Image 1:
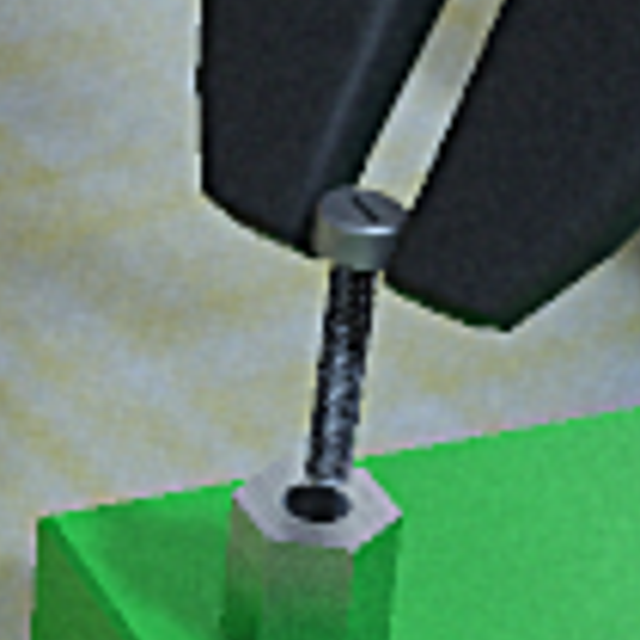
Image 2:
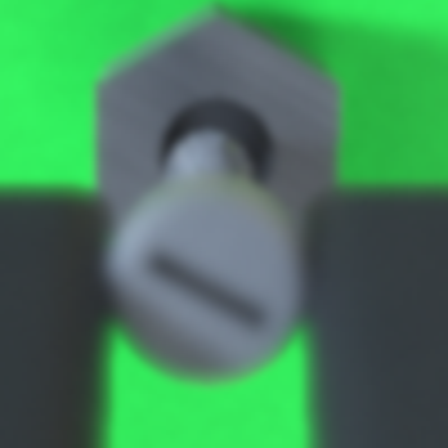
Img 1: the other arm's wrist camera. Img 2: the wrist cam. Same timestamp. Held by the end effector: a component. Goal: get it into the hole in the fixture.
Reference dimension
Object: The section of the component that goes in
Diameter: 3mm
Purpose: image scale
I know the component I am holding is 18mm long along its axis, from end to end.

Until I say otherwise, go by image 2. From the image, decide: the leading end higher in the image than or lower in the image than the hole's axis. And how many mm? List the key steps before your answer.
Leading end at (208, 171), hole at (217, 155)
Gap along the axis ≈ 2.0 mm
Pushed straight in, it lands at (208, 165)
Its miss has a component of 10.2 px down in the image
Scale that way ≈ 26.51 px/mm
Offset = 10.2 / 26.51 = 0.4 mm
=> 0.4 mm lower
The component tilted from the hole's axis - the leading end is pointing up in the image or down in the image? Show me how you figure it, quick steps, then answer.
Leading end at (208, 171)
10 mm back along its center line: (208, 228)
If it were straight, that would be at (208, 210)
The difference has a component of 18.0 px down in the image
At about 30.82 px/mm, that's 18.0 / 30.82 = 0.6 mm
Its back end leans asin(0.6 / 10) = 3° that way, so its leading end points up in the image
=> Up
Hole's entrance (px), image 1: (316, 503)
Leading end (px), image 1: (327, 475)
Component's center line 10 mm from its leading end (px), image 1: (346, 332)
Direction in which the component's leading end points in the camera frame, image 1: [-0.07, 0.91, 0.40]
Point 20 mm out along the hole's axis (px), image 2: (220, 237)
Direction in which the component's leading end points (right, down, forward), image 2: [-0.01, -0.25, 0.97]
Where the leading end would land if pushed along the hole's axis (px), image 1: (324, 502)
